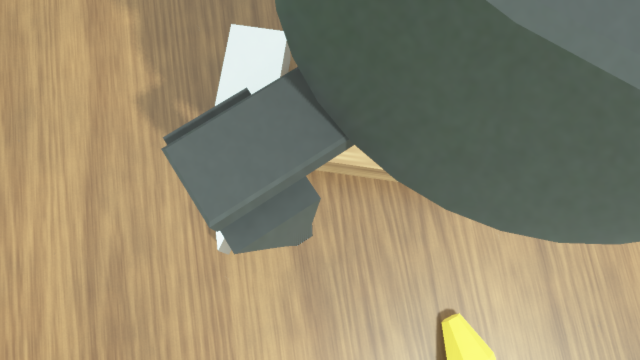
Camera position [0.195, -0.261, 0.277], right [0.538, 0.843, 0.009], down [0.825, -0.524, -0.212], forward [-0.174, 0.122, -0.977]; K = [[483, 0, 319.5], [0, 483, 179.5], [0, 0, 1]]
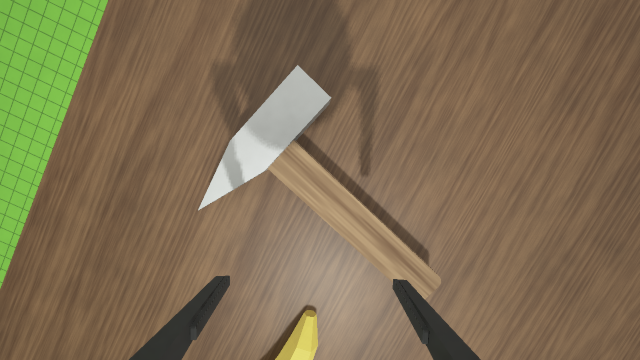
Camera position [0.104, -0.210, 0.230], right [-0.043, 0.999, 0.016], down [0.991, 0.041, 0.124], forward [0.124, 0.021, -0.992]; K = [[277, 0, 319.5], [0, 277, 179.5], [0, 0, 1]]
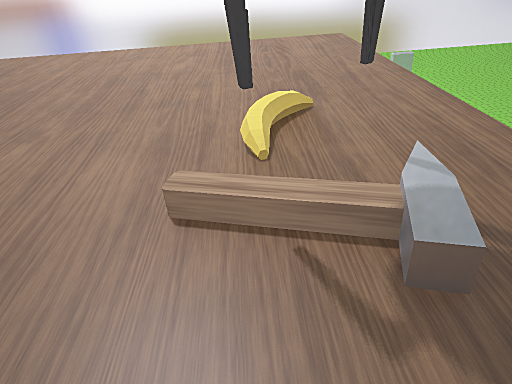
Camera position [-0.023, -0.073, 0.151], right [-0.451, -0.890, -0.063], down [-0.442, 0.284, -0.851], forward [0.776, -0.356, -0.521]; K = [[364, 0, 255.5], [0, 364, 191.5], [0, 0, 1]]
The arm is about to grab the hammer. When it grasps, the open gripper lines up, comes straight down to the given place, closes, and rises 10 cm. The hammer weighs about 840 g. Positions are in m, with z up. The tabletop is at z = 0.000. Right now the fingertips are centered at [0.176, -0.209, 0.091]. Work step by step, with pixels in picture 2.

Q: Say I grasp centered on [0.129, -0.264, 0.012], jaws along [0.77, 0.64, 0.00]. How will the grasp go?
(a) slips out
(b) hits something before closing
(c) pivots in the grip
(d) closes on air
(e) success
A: Open fingertips: [210, 129] and [279, 216]
Their height above the table: 0.012 m
Way in: clear.
The fingers overlap it by 0.020 m from their tips.
Width at the pads: 0.024 m
Once gripped, the pads press on it about 15° from head-on.
Weight: about 840 g
Center of mass: [277, 142], 0.035 m horizontally from the middle of where it's gripped
That's more twist than the pads can resist.
Answer: c
